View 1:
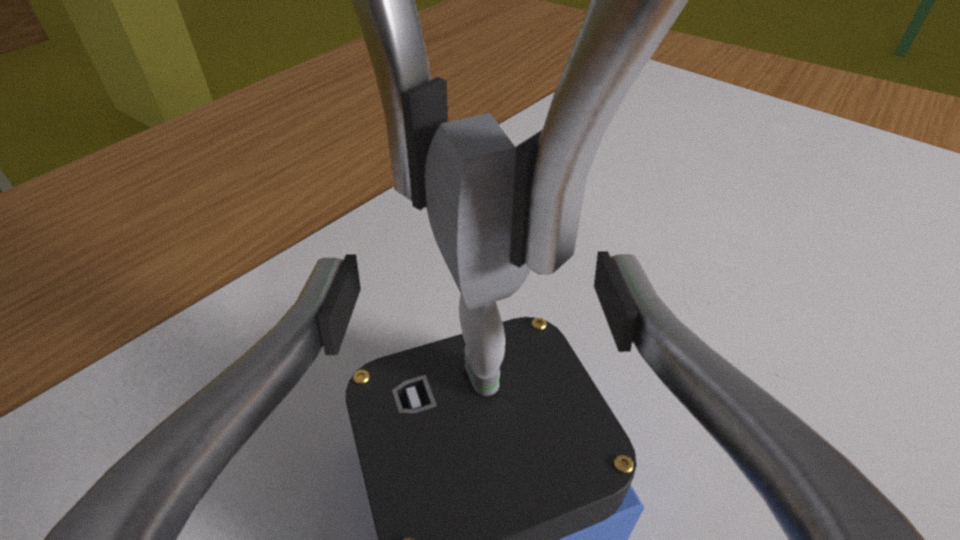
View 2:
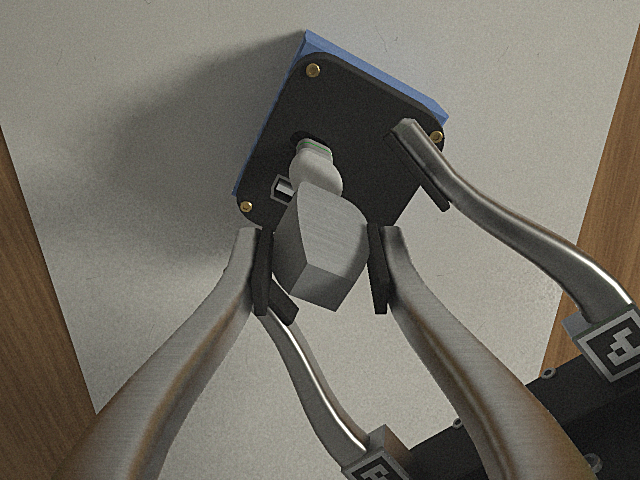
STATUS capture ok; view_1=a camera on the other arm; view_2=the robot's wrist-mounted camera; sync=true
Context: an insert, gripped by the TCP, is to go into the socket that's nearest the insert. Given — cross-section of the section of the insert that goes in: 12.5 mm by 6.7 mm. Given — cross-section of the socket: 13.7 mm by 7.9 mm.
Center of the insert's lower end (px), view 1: (482, 376)
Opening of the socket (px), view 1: (478, 374)
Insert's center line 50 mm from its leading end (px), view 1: (479, 242)
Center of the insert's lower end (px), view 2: (314, 150)
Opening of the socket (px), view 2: (308, 146)
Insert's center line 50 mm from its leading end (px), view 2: (318, 227)
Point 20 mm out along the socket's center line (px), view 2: (307, 167)
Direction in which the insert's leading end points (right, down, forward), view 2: [-0.03, -0.54, 0.84]
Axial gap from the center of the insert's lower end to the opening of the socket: 1.9 mm
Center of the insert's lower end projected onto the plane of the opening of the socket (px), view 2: (314, 149)
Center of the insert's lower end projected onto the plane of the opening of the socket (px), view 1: (482, 380)
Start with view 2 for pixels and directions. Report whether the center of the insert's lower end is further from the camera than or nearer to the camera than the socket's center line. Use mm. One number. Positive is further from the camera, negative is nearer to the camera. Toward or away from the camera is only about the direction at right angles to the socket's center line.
+0.8
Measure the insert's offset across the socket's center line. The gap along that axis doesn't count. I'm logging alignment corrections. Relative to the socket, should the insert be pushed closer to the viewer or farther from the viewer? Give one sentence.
It should be pushed closer to the viewer.
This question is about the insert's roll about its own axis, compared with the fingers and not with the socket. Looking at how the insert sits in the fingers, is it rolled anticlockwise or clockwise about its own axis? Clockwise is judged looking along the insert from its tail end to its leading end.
Clockwise
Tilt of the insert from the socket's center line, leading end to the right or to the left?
Left
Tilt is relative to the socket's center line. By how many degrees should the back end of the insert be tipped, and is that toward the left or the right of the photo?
1.6°, toward the left.
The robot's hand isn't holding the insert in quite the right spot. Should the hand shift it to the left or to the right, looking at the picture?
It should shift it to the left.
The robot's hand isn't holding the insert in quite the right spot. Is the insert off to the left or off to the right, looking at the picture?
It's off to the right.
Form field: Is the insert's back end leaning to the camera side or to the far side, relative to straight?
The back end leans 3.2° to the far side.
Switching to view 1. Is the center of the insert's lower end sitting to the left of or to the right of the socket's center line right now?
Right
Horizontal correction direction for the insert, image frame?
left
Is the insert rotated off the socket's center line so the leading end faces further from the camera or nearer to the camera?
Further
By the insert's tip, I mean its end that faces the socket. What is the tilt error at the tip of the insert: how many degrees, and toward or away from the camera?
3.4° away from the camera
